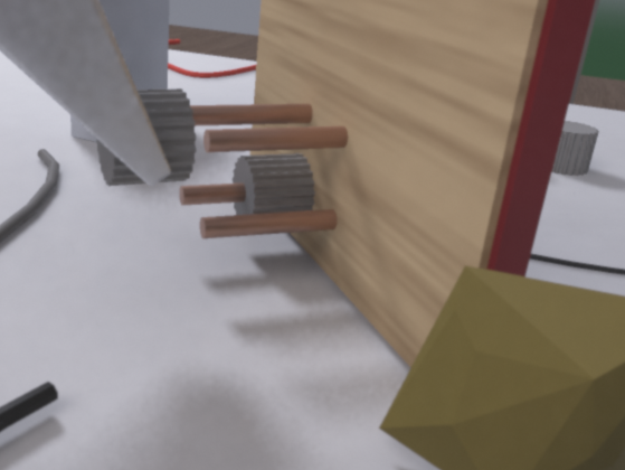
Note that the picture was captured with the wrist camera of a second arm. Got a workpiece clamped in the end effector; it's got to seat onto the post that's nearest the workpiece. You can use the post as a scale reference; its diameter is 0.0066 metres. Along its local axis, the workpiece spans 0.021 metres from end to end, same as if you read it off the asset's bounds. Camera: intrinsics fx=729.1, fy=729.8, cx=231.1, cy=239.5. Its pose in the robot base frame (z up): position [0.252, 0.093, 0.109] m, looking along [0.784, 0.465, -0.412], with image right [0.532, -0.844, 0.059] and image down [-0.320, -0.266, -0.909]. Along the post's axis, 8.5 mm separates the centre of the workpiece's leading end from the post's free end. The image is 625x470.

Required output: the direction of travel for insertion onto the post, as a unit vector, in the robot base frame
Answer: [0.76, -0.65, 0.00]
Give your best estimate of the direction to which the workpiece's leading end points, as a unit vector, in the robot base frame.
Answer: [0.80, -0.61, 0.00]
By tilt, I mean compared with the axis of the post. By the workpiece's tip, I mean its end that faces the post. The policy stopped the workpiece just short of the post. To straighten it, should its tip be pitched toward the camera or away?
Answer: Its tip should be pitched toward the camera.
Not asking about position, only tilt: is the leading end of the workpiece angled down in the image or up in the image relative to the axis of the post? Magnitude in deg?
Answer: up, 1.0 degrees
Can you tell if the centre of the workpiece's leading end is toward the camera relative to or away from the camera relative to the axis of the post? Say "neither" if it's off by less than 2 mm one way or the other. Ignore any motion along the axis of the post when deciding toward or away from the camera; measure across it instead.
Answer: toward
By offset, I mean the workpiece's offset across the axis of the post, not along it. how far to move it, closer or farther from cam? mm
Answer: farther, 6.0 mm
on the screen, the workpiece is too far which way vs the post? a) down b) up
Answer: b
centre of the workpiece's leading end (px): (182, 135)
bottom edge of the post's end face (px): (206, 152)
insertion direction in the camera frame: [0.95, -0.07, 0.29]
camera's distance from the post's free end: 20.9 cm
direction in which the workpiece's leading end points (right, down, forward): [0.93, -0.09, 0.34]
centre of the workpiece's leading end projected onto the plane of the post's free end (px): (212, 134)
